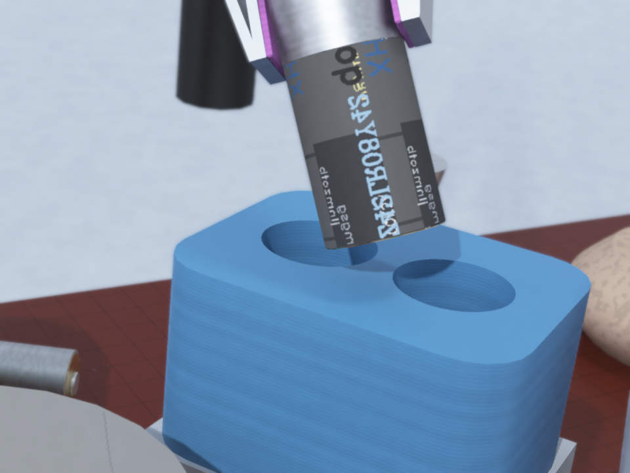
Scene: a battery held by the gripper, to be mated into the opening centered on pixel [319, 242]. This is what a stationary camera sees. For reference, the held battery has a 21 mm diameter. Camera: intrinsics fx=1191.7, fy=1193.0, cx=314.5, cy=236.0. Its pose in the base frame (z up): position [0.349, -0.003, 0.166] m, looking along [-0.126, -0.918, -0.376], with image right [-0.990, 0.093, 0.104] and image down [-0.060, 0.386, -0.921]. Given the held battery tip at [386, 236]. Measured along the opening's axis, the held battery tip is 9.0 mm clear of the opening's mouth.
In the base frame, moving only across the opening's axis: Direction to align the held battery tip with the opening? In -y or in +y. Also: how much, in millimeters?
17.2 mm -y
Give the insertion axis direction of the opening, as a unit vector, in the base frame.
[0.00, 0.00, -1.00]
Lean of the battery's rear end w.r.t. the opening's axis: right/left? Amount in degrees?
20 deg left
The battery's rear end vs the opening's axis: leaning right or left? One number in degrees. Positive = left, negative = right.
20
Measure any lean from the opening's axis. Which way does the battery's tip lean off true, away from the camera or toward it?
Toward
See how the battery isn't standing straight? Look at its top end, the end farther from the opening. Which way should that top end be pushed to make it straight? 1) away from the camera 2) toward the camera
2
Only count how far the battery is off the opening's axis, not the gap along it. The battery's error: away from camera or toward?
Toward the camera.
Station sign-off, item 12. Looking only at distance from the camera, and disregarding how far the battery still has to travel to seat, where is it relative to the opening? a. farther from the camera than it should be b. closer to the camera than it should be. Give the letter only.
b
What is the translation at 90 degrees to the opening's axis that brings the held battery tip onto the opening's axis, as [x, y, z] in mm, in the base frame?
[8.8, -17.2, 0.0]
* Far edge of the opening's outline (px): [323, 221]
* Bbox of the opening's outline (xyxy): [261, 220, 377, 266]
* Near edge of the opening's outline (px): [315, 265]
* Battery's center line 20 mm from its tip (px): [359, 121]
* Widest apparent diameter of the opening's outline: 117 px
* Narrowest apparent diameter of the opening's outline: 45 px
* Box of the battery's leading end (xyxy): [326, 222, 446, 250]
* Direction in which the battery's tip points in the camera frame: [0.23, 0.97, 0.04]
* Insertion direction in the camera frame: [-0.10, 0.92, 0.38]
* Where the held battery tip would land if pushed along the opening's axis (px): [379, 284]
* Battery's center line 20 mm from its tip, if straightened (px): [401, 123]
